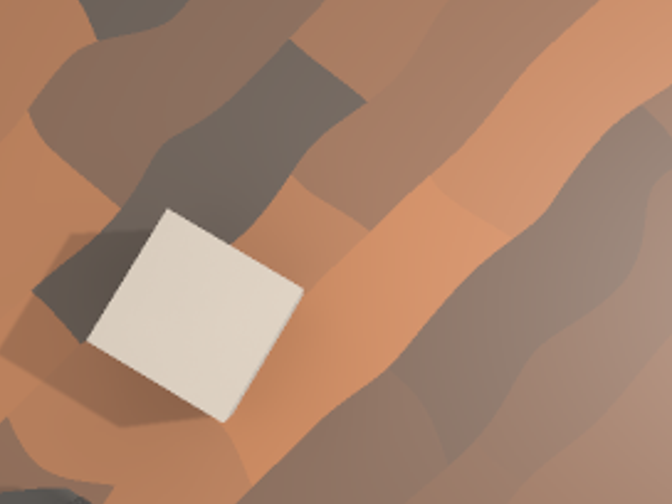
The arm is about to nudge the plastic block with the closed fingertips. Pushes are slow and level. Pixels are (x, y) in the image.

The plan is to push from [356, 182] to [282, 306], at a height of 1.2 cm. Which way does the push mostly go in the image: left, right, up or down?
down

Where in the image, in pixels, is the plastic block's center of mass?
[202, 317]

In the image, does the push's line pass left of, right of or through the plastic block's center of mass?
Right of it

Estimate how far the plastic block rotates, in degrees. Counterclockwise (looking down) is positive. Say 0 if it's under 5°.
-9
